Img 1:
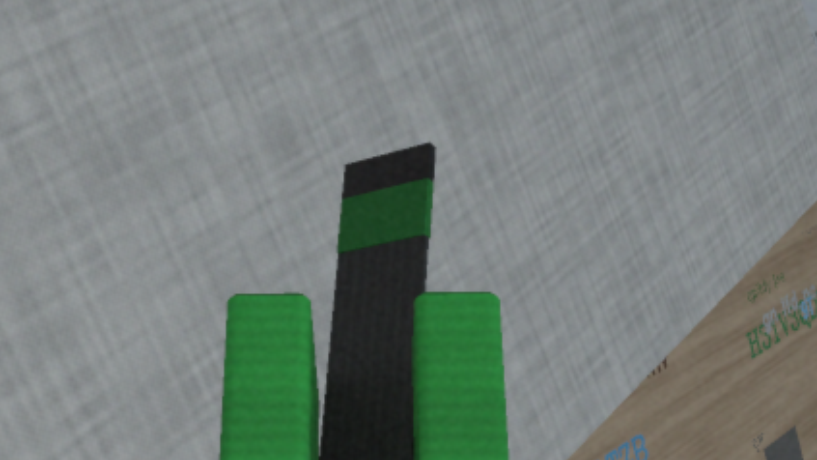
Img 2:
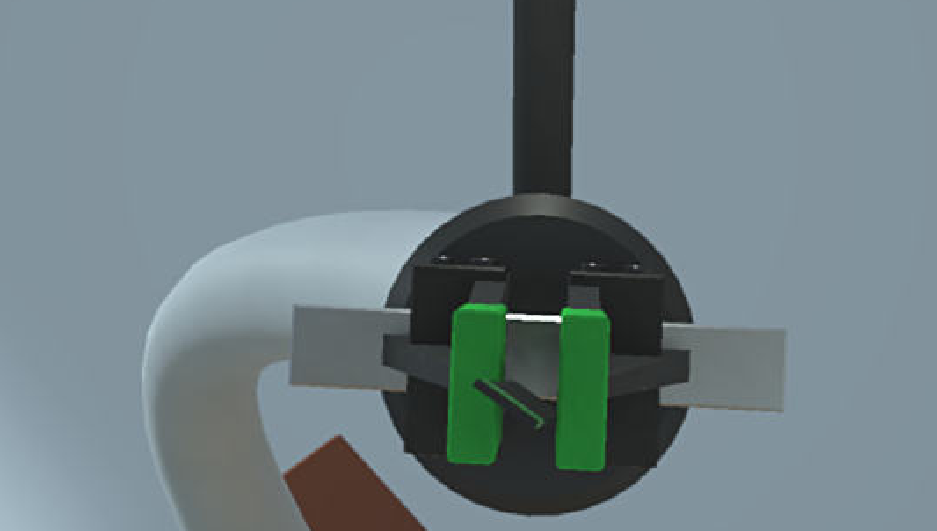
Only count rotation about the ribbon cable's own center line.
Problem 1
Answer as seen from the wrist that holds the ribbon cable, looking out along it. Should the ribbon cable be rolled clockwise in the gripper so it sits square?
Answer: yes
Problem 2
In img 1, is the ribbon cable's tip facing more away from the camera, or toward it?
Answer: away
